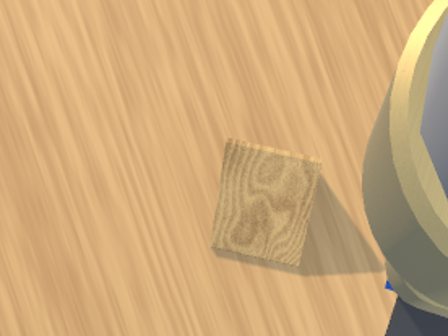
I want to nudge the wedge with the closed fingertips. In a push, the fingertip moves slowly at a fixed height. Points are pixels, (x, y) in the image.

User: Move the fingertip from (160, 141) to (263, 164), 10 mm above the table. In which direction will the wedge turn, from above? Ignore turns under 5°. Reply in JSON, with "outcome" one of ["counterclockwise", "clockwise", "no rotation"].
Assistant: {"outcome": "clockwise"}
